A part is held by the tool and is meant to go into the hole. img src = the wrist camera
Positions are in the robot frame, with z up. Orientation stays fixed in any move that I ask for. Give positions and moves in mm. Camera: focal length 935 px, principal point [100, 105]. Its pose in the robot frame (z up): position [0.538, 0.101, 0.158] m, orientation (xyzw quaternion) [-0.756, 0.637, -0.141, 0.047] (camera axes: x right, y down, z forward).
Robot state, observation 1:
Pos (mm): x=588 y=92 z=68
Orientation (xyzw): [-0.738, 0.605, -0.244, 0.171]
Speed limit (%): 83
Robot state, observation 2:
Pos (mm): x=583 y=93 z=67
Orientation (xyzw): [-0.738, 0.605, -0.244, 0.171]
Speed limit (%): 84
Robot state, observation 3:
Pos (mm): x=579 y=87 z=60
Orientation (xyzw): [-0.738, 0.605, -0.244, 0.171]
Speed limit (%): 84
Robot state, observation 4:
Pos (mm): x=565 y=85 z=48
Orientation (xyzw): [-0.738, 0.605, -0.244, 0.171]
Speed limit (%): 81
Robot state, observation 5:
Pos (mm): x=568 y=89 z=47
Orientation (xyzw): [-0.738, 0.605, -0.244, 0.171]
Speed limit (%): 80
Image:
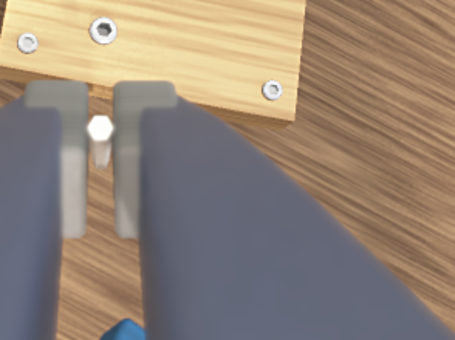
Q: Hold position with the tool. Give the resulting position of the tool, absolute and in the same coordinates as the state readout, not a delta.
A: x=568 y=89 z=47
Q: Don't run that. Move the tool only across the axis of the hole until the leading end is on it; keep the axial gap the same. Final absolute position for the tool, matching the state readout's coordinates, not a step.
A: x=596 y=92 z=47
